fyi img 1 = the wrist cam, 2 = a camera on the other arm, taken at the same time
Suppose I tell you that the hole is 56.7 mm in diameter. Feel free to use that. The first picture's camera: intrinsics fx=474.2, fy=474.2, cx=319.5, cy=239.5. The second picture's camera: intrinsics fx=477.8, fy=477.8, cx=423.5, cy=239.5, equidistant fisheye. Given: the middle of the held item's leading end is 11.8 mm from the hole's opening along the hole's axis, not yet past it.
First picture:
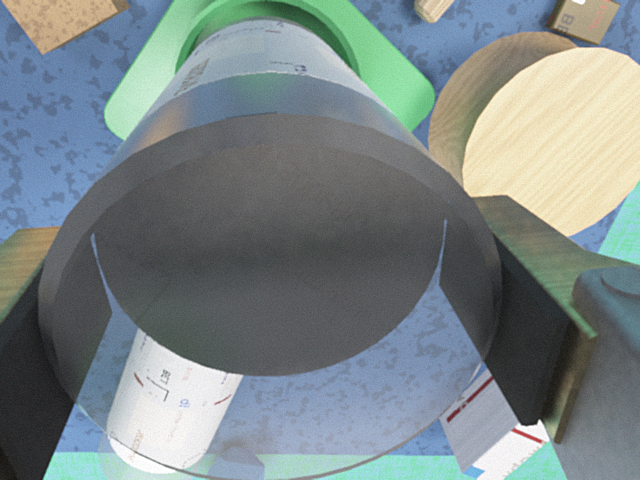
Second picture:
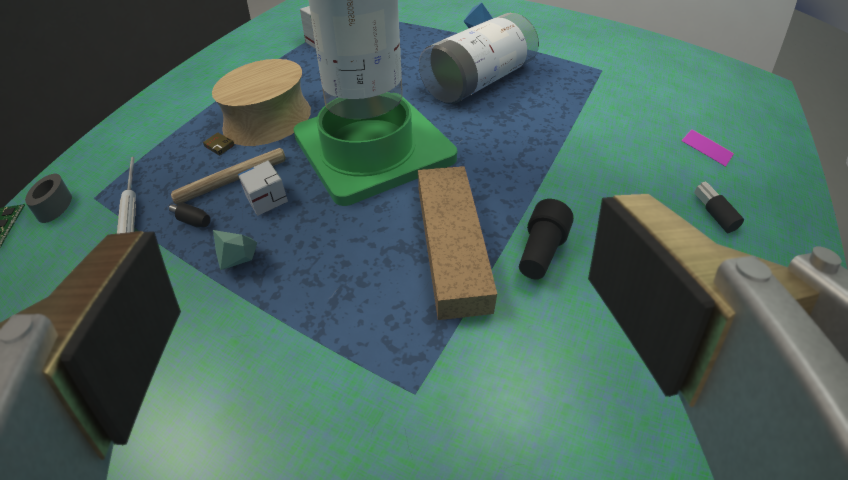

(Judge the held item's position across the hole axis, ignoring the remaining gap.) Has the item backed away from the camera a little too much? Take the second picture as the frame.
No
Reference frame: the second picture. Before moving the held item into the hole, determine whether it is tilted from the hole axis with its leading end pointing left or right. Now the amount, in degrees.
Left, 0.1°
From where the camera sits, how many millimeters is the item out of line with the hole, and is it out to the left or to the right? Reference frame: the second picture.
1 mm, to the right
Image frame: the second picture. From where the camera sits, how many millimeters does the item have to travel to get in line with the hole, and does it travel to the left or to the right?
1 mm, to the left
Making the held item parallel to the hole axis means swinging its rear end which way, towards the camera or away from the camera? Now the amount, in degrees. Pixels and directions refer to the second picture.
0.0°
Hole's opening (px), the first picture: (270, 98)
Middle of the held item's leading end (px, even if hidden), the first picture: (266, 107)
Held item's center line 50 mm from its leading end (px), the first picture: (270, 166)
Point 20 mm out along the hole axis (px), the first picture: (271, 114)
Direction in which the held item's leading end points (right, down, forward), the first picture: [-0.12, -0.49, 0.86]
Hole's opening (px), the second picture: (363, 114)
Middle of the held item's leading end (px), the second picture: (363, 99)
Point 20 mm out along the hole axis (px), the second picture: (360, 88)
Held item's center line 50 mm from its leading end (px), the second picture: (356, 29)
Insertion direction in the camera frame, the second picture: [0.02, 0.67, 0.74]
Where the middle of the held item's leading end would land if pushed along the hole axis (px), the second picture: (365, 114)
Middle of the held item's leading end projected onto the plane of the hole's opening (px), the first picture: (265, 98)
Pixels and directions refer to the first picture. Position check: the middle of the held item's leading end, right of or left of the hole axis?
Left
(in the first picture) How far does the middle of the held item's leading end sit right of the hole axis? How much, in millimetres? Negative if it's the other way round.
-1
